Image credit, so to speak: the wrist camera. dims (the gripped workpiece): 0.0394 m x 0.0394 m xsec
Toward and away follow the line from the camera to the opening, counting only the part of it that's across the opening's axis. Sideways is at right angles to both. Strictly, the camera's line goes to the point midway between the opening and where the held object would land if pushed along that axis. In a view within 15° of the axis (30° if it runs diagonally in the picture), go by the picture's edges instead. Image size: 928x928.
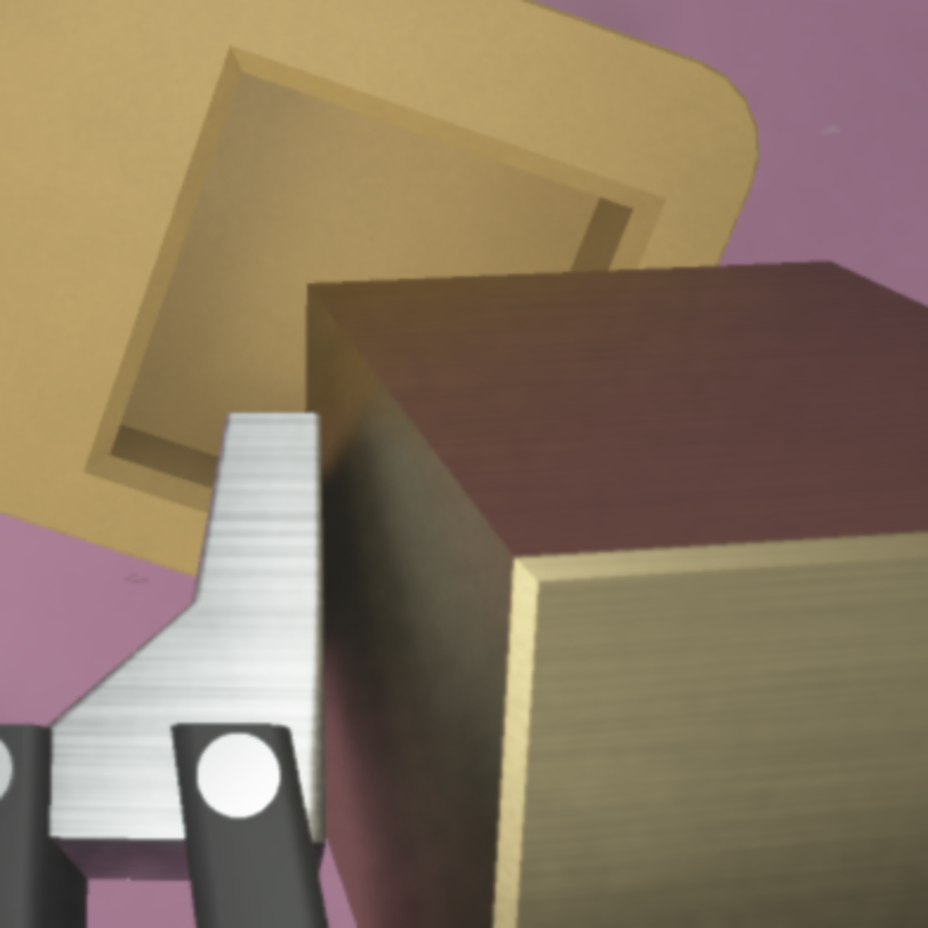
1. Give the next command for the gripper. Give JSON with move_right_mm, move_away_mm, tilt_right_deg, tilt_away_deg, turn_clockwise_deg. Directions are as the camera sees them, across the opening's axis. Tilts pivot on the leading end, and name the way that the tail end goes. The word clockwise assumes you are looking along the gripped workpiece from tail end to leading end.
{"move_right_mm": -5.5, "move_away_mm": -11.3, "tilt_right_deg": -4, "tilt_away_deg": -8, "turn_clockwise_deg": 20}

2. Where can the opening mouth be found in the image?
[368, 338]

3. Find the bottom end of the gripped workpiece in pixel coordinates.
[553, 517]

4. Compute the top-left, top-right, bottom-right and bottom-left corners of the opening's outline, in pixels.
[243, 72], [639, 211], [485, 585], [108, 460]

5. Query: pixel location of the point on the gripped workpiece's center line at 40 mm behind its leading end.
[813, 817]

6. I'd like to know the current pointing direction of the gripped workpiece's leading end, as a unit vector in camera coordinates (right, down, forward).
[-0.12, -0.30, 0.95]

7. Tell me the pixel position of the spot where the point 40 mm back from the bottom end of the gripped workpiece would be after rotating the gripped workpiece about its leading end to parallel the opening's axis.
[725, 764]

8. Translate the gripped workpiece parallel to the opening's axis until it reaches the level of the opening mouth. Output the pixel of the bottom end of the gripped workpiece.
[474, 403]
